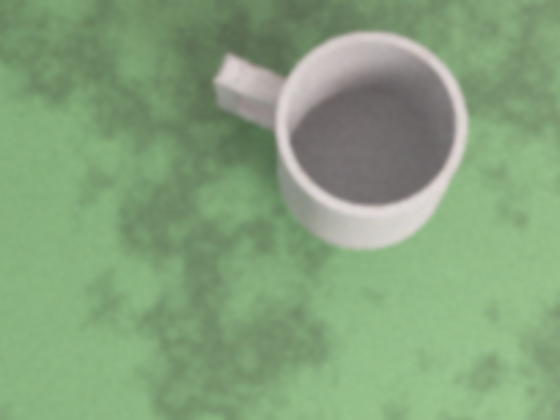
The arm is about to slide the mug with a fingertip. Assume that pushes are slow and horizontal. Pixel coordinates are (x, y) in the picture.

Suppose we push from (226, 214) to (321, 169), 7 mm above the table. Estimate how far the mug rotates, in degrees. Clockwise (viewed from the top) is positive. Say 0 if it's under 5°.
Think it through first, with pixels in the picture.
In the picture, it goes mostly right.
The center of mass is at (351, 142). Projected to the push's height, it's at (349, 156).
The push's line passes through the center of mass.
Pushing right, through the center of mass, slides it with almost no turn.
Answer: 0
